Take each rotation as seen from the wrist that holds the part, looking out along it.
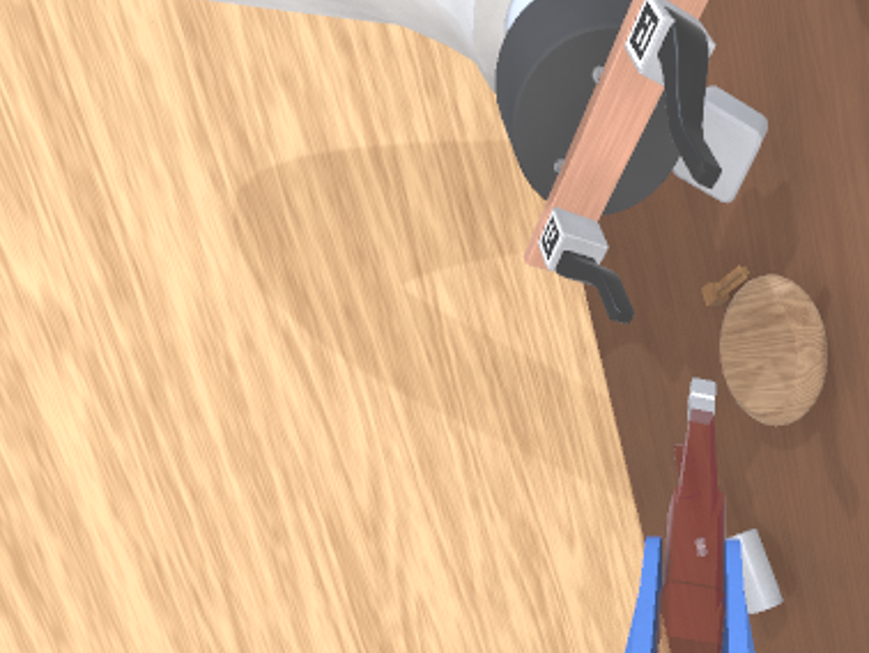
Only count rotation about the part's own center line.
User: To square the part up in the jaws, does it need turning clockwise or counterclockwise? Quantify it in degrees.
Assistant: Counterclockwise, 12 degrees
